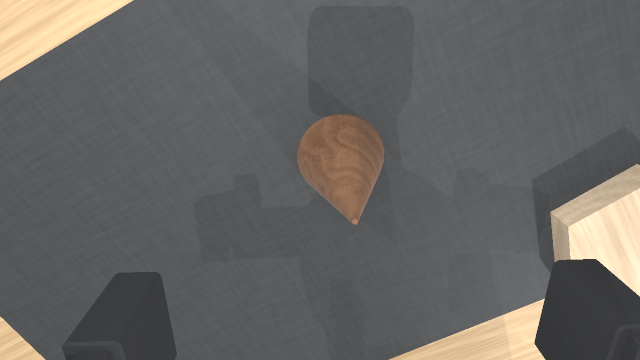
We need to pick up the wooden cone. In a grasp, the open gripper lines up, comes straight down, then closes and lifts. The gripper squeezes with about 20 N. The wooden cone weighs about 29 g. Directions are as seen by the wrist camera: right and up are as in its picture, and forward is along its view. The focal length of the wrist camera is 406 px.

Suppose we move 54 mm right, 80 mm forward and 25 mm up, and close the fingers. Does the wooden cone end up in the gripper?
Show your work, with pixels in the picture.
Open fingertips: [360, 198] and [565, 192]
Their height above the table: 51 mm
Way in: a finger hits the wooden cone at [352, 220].
Answer: No.
